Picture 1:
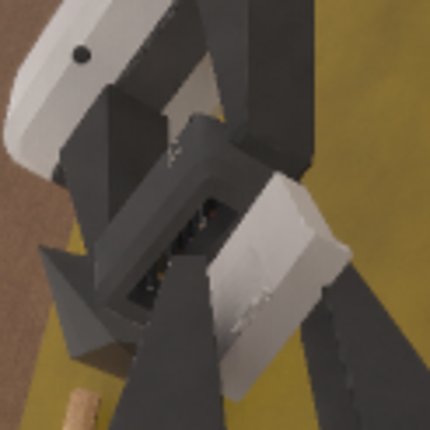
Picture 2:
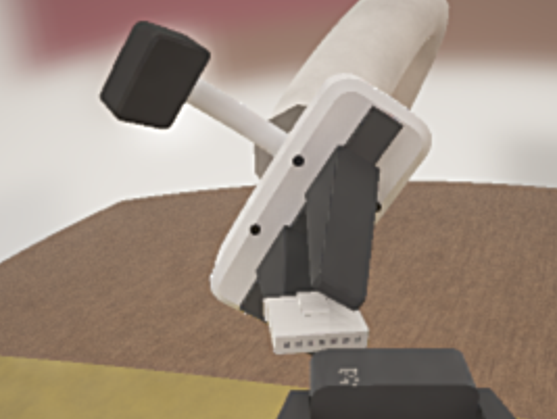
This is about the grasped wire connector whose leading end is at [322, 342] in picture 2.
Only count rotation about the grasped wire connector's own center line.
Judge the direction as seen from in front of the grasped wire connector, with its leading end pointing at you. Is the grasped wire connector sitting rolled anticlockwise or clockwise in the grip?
Anticlockwise

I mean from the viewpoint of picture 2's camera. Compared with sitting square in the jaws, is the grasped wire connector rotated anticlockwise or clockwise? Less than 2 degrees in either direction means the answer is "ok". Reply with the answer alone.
Anticlockwise
